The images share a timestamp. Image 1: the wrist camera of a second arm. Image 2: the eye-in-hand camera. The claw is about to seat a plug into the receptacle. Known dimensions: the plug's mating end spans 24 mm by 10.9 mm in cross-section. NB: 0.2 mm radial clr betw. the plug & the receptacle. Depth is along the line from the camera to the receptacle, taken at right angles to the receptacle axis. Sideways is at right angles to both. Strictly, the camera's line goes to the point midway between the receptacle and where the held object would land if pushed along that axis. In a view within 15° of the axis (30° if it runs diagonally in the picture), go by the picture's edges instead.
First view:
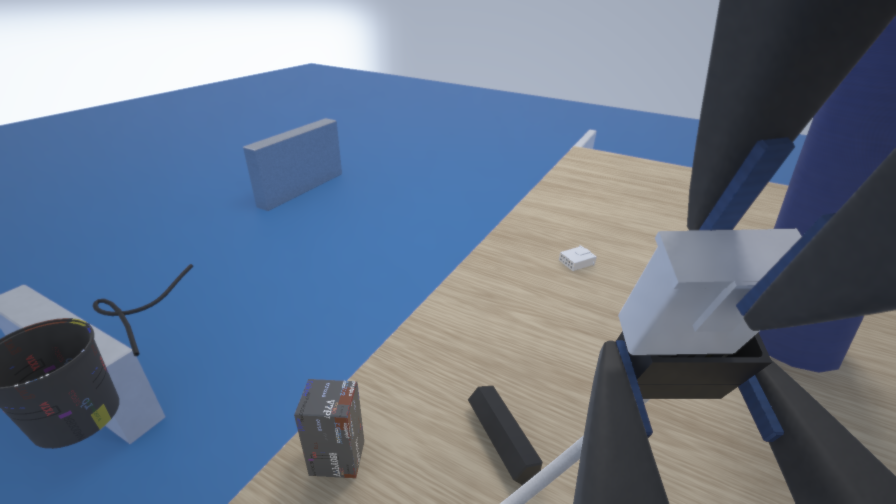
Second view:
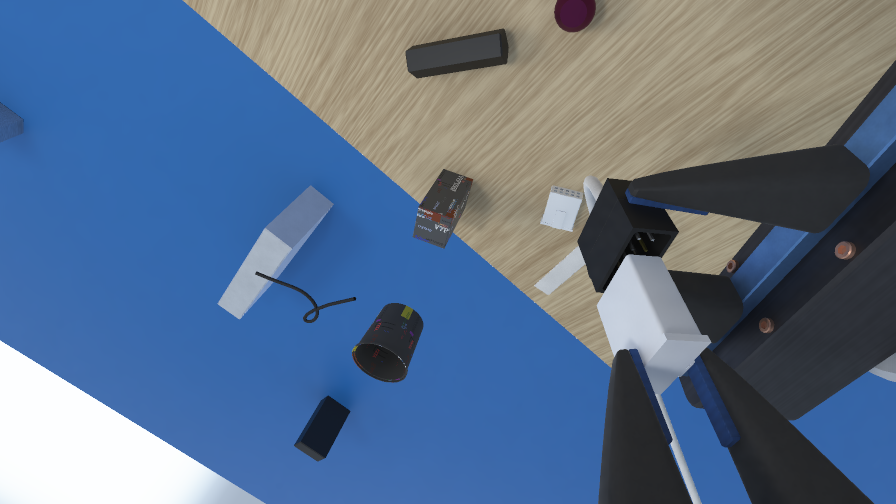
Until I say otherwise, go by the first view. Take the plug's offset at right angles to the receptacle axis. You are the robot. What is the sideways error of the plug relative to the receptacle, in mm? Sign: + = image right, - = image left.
-4 mm
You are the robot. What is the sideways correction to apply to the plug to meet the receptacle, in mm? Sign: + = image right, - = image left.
+4 mm
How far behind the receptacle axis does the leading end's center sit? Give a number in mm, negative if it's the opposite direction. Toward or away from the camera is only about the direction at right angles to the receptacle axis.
-5
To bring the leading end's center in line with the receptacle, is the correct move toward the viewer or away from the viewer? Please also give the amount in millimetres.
away, 5 mm
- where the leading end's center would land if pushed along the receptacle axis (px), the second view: (625, 279)
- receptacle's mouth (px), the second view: (635, 264)
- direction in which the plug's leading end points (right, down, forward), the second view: [-0.03, -0.71, 0.71]
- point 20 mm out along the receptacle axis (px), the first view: (748, 288)
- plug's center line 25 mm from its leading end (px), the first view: (727, 269)
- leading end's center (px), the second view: (626, 282)
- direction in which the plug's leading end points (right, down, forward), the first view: [0.02, 0.60, 0.80]
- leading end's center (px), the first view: (675, 332)
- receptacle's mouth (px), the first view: (702, 334)
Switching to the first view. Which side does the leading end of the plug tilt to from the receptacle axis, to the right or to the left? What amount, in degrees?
right, 1 degree
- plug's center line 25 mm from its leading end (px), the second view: (657, 353)
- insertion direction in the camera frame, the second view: [-0.04, -0.70, 0.72]
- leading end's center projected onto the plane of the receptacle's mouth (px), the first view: (672, 335)
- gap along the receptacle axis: 1 mm
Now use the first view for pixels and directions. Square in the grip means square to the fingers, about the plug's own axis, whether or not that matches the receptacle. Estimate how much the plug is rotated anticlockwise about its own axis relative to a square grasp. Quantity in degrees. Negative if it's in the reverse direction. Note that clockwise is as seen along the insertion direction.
-8
